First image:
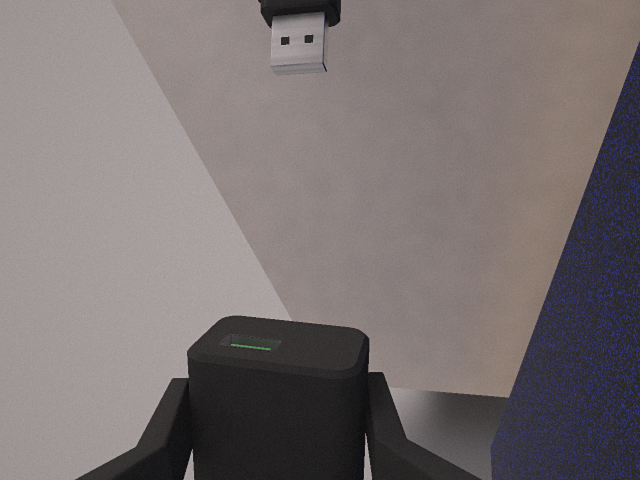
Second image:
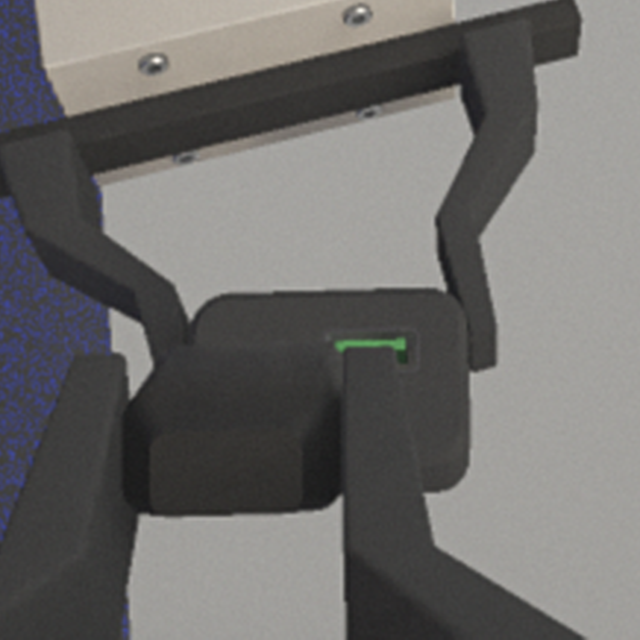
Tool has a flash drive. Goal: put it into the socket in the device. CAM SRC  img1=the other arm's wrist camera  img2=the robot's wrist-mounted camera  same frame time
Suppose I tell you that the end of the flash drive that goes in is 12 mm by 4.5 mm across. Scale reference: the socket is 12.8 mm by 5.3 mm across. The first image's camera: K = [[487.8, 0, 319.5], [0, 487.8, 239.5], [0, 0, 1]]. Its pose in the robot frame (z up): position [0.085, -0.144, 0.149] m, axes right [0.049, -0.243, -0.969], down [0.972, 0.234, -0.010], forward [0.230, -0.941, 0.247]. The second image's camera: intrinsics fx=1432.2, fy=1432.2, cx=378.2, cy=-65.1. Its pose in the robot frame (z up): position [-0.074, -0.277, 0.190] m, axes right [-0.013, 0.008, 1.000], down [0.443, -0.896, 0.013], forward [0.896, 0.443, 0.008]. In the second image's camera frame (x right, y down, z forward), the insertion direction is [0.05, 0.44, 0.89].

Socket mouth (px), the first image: [251, 342]
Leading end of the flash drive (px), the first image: [298, 69]
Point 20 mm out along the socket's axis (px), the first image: [249, 258]
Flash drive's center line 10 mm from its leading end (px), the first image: [300, 27]
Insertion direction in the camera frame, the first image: [-0.01, 0.97, 0.25]
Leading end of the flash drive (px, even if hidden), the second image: [260, 367]
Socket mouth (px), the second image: [370, 350]
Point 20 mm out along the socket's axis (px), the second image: [361, 322]
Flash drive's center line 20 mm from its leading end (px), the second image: [244, 415]
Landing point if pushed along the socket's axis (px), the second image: [315, 443]
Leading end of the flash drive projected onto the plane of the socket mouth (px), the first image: [297, 324]

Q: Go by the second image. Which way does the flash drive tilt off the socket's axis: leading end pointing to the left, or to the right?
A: Left

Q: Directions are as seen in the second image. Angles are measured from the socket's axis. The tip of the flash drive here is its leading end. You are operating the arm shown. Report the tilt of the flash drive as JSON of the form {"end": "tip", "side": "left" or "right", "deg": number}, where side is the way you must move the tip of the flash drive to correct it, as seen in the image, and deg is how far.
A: {"end": "tip", "side": "right", "deg": 4}

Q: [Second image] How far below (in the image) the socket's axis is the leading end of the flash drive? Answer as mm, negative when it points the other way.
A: 12

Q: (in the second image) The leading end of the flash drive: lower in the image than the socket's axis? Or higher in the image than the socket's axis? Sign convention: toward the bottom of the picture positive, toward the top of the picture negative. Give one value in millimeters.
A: 12

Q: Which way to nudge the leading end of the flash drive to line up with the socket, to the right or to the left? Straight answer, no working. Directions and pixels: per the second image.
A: Right

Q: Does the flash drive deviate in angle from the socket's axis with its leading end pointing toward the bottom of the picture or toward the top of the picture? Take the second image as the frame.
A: Up

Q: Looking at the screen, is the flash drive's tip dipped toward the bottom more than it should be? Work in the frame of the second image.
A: No
